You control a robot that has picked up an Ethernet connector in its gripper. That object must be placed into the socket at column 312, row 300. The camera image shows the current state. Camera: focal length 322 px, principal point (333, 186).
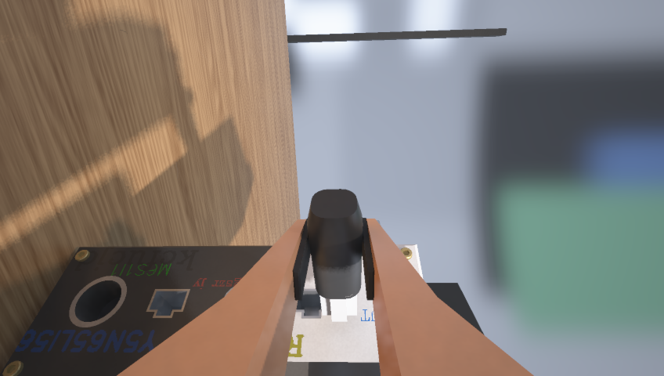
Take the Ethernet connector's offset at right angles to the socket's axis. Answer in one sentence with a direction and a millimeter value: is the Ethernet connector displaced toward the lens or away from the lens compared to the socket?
It is displaced 6.3 mm toward the lens.
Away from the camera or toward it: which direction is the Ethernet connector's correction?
Away from the camera.
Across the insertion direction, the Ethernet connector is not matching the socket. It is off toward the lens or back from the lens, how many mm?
Toward the lens, 6.3 mm.
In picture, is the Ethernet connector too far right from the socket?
Yes
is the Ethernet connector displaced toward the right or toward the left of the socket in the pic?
toward the right
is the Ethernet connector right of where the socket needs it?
yes
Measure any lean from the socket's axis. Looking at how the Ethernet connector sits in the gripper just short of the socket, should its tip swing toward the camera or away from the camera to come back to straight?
Its tip should swing 7.7° away from the camera.
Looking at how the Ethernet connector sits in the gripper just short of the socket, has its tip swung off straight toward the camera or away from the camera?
Its tip has swung 7.7° toward the camera.
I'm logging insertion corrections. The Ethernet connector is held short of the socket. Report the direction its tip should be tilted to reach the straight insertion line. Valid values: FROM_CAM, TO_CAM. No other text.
FROM_CAM
